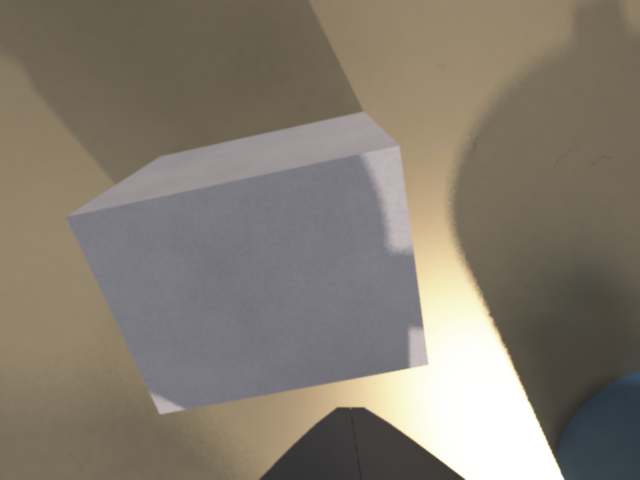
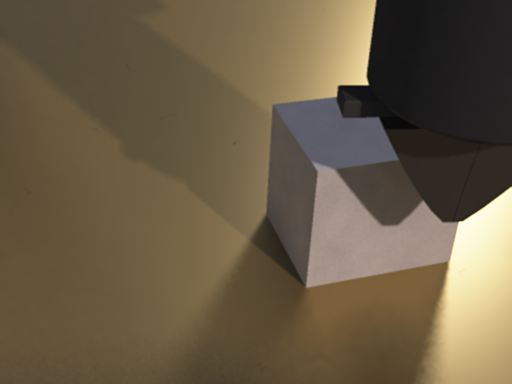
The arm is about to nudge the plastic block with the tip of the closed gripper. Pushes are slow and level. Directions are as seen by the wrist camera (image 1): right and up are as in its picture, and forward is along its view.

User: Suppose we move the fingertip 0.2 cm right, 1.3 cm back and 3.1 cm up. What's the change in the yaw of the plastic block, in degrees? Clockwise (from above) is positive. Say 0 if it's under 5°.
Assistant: -16
